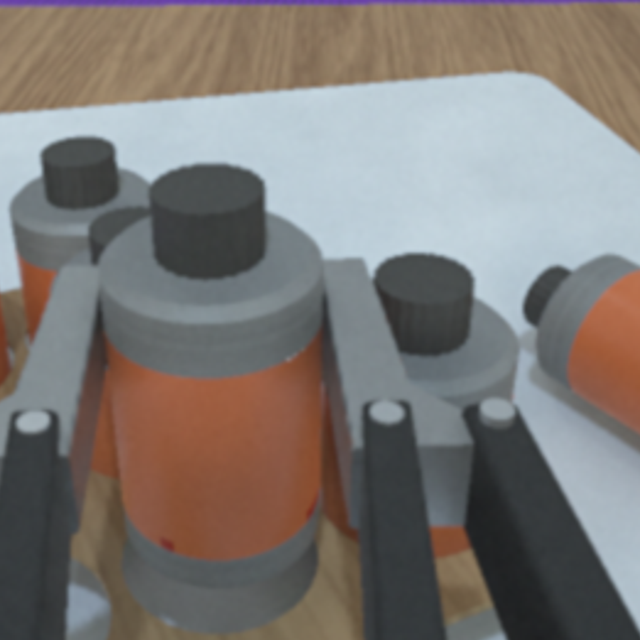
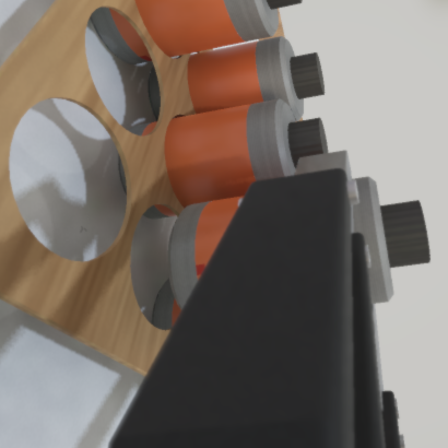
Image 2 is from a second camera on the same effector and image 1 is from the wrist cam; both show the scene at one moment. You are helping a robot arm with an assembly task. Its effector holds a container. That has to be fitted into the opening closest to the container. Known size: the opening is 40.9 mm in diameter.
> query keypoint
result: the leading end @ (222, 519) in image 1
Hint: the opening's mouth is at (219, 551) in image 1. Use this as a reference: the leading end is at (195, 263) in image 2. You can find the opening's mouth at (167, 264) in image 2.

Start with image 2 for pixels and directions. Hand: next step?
Shift the container 1 mm toward the top of the picture. Then slide it straight in.

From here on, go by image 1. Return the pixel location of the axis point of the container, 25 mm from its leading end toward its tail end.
(217, 422)

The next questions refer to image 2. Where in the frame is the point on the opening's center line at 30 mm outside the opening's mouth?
(255, 252)

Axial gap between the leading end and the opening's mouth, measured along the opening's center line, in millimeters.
9 mm

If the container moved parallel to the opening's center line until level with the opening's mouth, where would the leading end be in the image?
(168, 267)

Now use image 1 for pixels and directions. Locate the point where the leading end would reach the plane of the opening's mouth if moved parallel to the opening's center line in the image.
(223, 552)
